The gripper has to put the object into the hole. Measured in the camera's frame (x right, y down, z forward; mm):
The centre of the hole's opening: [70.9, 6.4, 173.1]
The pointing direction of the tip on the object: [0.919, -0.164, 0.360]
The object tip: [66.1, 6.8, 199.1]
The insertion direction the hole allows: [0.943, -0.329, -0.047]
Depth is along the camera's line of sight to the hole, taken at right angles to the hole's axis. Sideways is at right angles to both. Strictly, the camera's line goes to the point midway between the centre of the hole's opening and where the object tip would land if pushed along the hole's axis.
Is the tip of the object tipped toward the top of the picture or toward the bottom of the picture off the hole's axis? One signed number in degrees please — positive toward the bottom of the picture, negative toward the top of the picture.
5

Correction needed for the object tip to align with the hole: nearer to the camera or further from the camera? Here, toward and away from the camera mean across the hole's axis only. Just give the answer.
nearer

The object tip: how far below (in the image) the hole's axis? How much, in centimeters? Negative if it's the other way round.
-0.50

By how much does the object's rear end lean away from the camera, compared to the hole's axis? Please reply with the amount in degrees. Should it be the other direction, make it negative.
-25
